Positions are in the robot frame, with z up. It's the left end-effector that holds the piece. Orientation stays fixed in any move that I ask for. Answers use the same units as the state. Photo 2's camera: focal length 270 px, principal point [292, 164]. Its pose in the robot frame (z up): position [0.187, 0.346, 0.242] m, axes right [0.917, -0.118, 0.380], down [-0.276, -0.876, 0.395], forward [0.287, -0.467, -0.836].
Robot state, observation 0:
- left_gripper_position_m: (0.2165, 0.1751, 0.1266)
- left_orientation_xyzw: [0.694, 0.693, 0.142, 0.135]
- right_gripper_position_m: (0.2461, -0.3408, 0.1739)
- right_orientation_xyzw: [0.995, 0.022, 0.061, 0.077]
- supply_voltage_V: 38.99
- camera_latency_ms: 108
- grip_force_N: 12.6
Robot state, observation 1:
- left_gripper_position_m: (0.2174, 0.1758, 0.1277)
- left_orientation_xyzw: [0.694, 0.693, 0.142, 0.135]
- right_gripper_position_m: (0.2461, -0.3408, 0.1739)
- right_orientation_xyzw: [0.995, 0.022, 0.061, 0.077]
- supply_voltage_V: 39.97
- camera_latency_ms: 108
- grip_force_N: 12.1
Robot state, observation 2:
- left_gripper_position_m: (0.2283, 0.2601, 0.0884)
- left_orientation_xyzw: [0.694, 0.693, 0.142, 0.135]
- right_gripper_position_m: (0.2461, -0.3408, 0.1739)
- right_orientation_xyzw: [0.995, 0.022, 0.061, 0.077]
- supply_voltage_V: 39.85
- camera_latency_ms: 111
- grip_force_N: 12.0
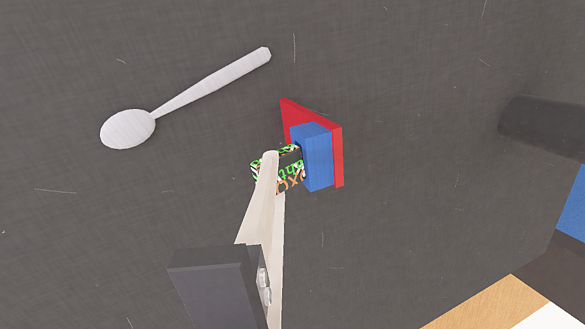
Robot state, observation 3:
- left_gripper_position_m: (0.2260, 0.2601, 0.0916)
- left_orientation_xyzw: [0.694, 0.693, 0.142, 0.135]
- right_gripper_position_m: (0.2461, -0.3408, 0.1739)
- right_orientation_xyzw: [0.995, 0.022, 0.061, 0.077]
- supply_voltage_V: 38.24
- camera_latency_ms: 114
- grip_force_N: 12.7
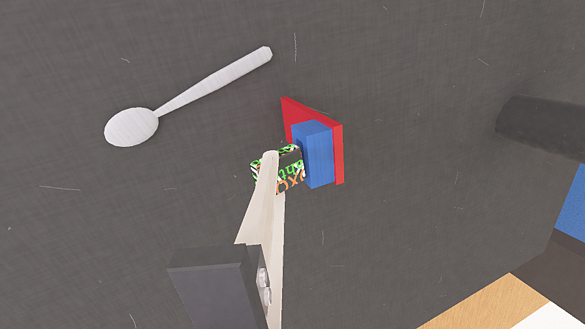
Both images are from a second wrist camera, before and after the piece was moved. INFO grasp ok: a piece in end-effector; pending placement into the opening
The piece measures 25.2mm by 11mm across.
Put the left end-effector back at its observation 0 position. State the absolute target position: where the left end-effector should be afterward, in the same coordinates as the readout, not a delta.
(0.2165, 0.1751, 0.1266)
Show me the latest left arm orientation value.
[0.694, 0.693, 0.142, 0.135]
